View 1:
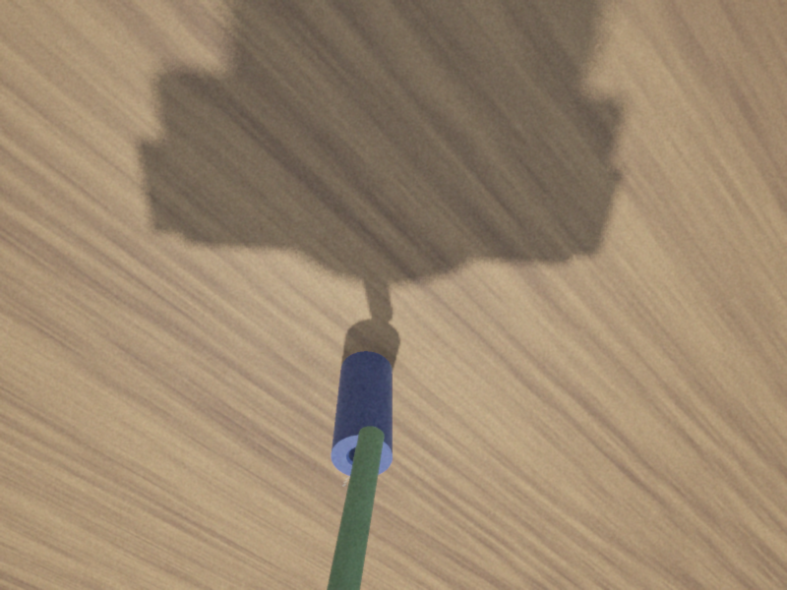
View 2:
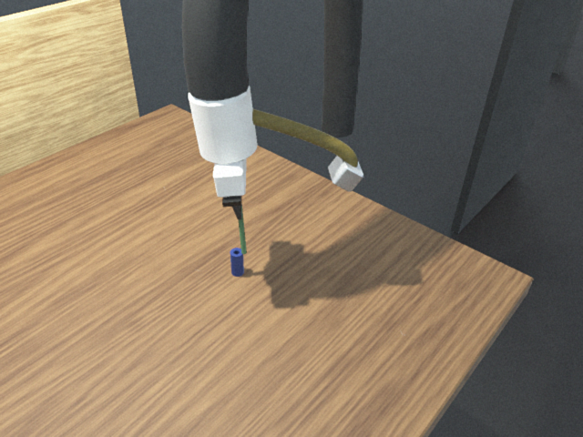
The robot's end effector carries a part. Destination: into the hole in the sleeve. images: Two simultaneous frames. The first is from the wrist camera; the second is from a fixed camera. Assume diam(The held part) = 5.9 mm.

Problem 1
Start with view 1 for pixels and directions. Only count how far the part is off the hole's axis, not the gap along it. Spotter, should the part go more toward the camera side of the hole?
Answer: No
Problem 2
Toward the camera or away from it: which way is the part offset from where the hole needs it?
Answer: Toward
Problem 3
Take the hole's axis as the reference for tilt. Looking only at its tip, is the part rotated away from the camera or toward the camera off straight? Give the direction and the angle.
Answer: Toward the camera, 3.0°
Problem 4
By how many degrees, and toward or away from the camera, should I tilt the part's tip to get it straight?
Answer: 3.0 degrees, away from the camera.
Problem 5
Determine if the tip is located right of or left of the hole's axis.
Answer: right
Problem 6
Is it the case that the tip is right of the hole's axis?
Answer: yes
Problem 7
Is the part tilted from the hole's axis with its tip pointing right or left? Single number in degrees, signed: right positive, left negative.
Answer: +6.4
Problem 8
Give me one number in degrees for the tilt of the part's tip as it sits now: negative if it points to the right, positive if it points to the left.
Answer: -6.4°
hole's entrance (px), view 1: [361, 457]
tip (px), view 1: [371, 433]
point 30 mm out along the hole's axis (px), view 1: [355, 577]
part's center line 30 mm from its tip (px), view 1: [349, 557]
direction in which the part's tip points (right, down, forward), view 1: [0.11, -0.57, 0.81]
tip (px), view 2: [244, 252]
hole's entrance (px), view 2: [236, 252]
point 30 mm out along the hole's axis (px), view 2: [235, 231]
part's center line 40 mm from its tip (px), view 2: [241, 222]
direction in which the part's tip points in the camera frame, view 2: [0.03, 0.84, 0.54]
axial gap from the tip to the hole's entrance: 0.5 mm
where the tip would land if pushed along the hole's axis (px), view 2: [244, 253]
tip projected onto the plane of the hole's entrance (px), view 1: [371, 432]
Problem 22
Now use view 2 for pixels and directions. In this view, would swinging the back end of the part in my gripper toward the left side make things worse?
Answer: Yes
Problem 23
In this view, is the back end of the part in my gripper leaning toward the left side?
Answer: Yes
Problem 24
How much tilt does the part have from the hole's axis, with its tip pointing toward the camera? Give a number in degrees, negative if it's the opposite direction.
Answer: +6.5
